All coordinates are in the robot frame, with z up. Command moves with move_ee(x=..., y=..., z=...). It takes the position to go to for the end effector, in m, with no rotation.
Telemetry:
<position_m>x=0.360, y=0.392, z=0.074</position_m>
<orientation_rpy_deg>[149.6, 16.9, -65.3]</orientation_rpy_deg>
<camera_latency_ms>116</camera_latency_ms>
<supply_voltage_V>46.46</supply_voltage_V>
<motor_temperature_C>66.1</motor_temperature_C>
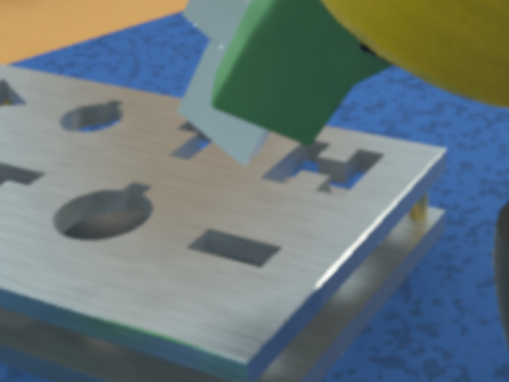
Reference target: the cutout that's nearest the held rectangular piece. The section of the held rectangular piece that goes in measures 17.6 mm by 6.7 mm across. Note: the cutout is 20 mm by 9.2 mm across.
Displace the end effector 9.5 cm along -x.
move_ee(x=0.265, y=0.392, z=0.074)
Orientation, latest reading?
[149.6, 16.9, -65.3]
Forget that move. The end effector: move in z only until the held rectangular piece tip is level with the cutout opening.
move_ee(x=0.360, y=0.392, z=0.048)
